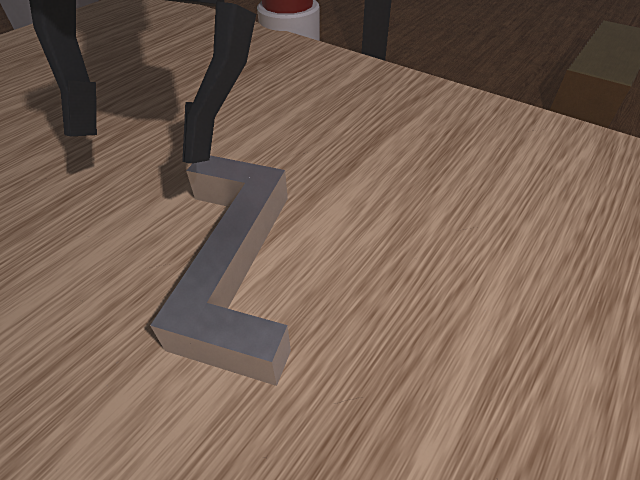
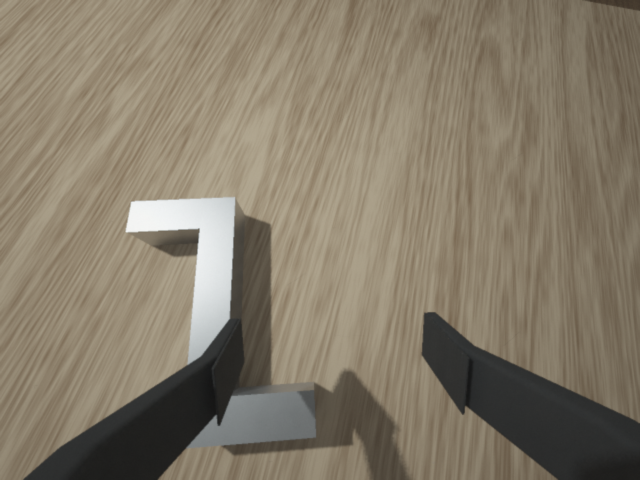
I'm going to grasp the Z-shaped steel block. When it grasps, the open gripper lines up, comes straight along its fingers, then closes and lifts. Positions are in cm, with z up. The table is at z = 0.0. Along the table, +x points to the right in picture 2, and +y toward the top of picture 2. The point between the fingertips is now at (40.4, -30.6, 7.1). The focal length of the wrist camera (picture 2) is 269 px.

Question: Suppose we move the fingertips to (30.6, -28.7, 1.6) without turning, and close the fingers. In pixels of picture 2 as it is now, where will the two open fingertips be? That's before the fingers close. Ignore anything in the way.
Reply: (124, 309) and (252, 305)

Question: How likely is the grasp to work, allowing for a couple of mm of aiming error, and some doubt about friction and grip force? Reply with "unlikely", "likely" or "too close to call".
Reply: likely

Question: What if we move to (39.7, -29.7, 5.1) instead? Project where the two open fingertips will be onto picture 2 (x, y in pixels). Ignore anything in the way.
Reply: (240, 322) and (395, 317)

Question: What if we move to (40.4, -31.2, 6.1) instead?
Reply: (246, 352) and (417, 346)

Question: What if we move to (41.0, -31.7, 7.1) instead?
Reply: (254, 364) and (438, 357)

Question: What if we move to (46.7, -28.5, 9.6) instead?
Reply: (379, 289) and (577, 282)

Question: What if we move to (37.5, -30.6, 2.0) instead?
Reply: (218, 339) and (351, 334)

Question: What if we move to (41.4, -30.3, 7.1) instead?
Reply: (263, 332) and (440, 326)

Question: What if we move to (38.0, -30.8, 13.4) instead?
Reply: (91, 352) and (422, 339)

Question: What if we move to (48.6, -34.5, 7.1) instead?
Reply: (420, 432) and (611, 423)
